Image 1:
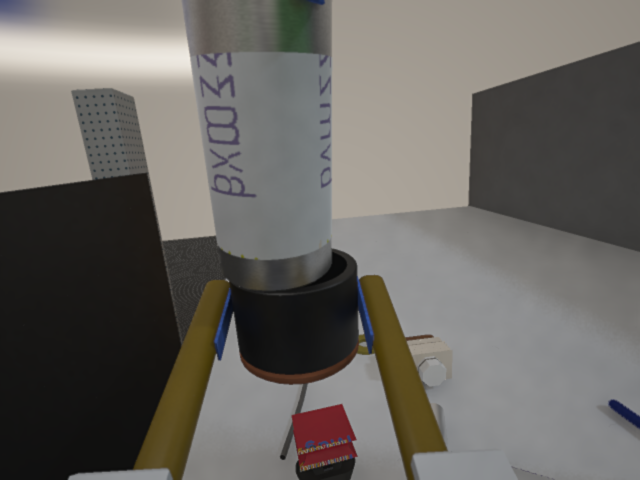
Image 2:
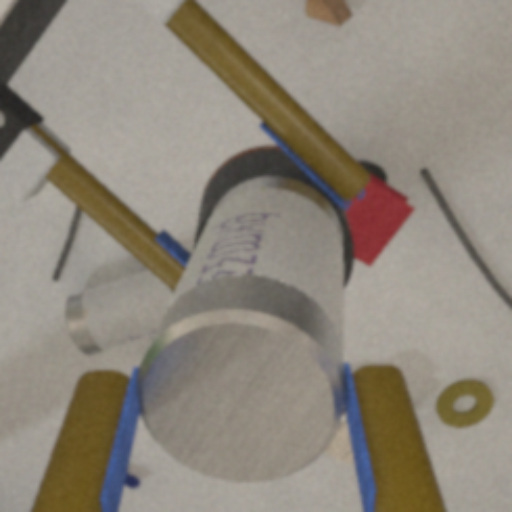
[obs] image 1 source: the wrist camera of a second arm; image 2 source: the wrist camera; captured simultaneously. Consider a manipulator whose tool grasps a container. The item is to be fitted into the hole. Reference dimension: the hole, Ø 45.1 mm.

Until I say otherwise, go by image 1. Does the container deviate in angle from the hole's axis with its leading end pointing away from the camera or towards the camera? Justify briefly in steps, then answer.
If it were straight, the container would be seen about 69° from end-on
It's seen about 62° from end-on
Its back end leans 69 - 62 = 7° towards the camera, so its leading end points away from the camera
=> Away

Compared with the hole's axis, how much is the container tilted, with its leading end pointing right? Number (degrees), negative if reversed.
-1

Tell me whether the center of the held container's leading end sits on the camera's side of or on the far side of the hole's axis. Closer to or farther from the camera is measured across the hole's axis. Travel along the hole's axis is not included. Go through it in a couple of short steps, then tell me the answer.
Image 1: leading end at (277, 265), hole at (293, 265)
Image 2: leading end at (275, 240), hole at (274, 259)
Let g be the gap along the axis, d the offset away from image 1's camera, and s the offset to the right in image 1
s ≈ -6.4 mm
In image 1 it looks 0.6 mm out along the axis: 0.93 g + 0.36 d + 0.01 s = 0.6
In image 2 it looks 0.6 mm across the axis (right is positive): 0.75 d - 0.66 s = 0.6
Solving: g = 2.6 mm, d = -4.8 mm
=> Camera's side
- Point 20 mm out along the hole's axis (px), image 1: (289, 219)
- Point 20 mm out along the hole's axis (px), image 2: (276, 288)
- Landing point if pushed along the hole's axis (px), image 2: (274, 237)
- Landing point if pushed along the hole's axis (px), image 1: (278, 271)

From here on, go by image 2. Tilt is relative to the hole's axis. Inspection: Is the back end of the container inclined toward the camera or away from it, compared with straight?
The back end is inclined 4° toward the camera.

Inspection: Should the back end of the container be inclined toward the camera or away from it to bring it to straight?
The back end should be inclined 4° away from the camera.
